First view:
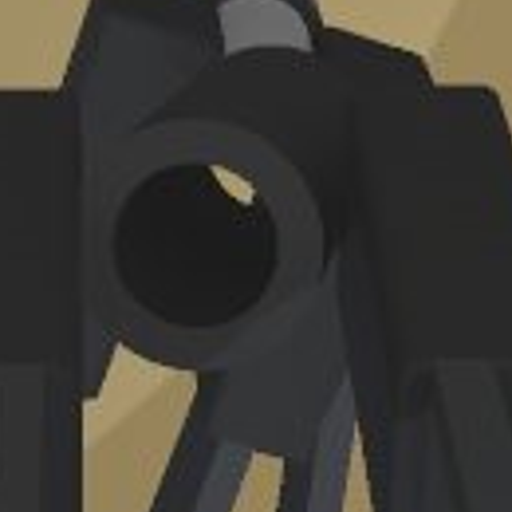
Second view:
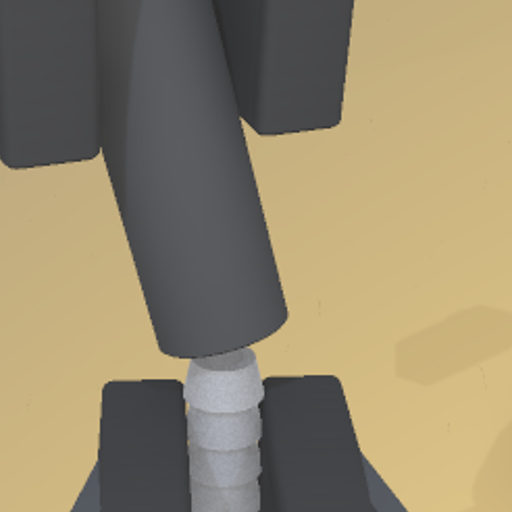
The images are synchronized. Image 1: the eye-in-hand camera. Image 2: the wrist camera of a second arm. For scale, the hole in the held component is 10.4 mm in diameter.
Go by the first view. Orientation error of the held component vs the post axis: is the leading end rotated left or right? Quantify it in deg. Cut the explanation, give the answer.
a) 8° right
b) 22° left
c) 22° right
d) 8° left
a

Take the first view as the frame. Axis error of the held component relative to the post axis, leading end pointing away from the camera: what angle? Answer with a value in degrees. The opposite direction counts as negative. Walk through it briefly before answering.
Leading end at [272, 145]
30 mm back along its center line: [220, 212]
If it were straight, that would be at [302, 303]
The difference has a component of 97.6 px closer to the camera
At about 13.73 px/mm, that's 97.6 / 13.73 = 7.1 mm
Its back end leans asin(7.1 / 30) = 14° that way, so its leading end points farther from the camera
So: 14

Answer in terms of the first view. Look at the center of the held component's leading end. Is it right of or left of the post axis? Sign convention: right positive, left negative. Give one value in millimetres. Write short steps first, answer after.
Leading end at [272, 145], post at [268, 132]
Gap along the axis ≈ 3.2 mm
Pushed straight on, it lands at [270, 130]
Its miss has a component of 1.2 px right
Scale that way ≈ 12.56 px/mm
Offset = 1.2 / 12.56 = 0.1 mm
So: 0.1
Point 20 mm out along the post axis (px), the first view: [287, 229]
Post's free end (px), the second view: [223, 356]
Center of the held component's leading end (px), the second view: [223, 332]
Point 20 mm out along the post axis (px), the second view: [223, 198]
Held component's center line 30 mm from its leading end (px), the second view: [156, 81]
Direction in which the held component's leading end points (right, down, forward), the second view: [0.26, 0.88, 0.39]
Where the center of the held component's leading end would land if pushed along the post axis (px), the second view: [223, 356]

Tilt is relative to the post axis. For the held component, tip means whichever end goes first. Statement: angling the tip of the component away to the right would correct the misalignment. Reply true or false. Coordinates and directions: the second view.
false

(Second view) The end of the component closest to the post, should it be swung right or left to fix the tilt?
It should be swung left.
